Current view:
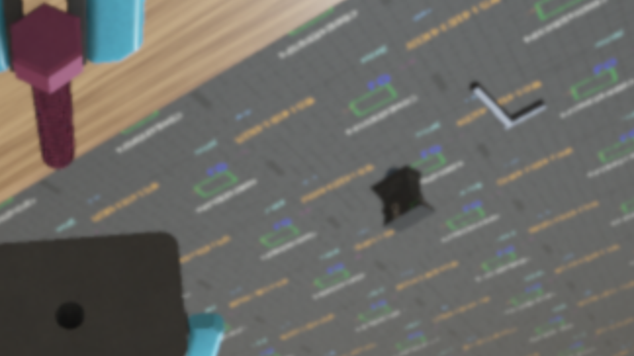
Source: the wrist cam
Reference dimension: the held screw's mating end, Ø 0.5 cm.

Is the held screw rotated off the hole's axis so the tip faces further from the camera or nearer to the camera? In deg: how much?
9° further
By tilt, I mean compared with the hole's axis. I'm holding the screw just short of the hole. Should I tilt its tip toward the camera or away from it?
Toward the camera.
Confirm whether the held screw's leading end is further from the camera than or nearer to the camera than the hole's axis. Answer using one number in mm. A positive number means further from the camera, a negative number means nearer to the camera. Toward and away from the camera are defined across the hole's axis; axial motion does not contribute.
9
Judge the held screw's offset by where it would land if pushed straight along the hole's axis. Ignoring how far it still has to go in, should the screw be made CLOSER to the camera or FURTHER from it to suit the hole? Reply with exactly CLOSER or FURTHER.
CLOSER
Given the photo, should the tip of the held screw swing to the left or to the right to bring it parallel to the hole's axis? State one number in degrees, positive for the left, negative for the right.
1
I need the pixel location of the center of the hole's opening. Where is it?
(70, 315)
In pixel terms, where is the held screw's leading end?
(58, 153)
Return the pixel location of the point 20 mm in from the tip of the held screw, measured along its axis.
(51, 91)
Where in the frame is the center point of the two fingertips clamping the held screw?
(47, 58)
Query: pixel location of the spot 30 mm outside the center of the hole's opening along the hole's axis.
(66, 237)
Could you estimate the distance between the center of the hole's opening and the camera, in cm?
19.1 cm
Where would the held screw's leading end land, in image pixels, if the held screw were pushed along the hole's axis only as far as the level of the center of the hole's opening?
(64, 269)
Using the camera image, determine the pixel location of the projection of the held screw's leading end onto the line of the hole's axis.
(65, 208)
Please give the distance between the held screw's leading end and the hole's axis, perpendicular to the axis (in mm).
9
